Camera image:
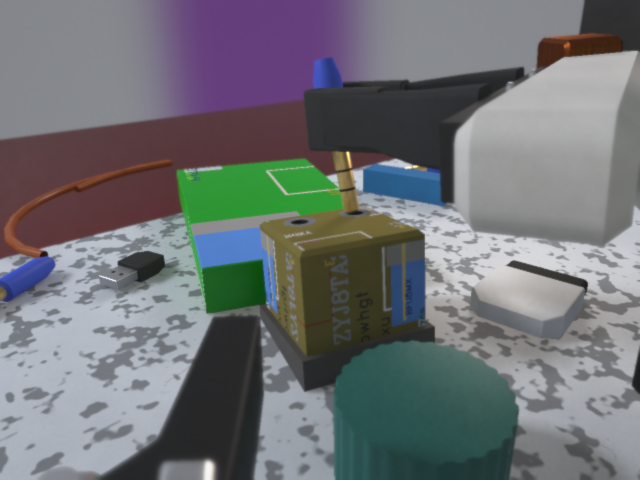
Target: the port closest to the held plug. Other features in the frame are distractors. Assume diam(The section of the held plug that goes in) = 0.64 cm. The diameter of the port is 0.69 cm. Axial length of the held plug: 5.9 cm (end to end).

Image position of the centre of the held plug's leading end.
[351, 212]
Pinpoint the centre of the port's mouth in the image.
[355, 213]
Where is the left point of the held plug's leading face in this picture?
[346, 213]
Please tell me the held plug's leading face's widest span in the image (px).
11 px
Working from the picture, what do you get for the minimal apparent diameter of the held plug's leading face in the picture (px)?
2 px
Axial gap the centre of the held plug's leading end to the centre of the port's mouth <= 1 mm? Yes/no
Yes
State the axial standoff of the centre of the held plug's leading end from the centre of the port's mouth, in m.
0.0005 m
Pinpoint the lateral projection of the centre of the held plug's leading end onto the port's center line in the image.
[355, 211]
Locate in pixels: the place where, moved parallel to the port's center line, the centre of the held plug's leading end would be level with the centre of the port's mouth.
[351, 213]
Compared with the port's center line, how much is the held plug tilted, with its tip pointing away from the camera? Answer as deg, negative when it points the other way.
-4
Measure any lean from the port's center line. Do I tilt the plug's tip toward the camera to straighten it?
No.
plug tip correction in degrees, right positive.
-8
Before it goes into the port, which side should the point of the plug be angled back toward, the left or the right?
It should be angled back toward the left.
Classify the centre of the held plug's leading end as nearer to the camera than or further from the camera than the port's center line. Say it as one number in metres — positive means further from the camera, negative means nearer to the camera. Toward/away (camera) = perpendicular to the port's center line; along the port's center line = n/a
-0.0002
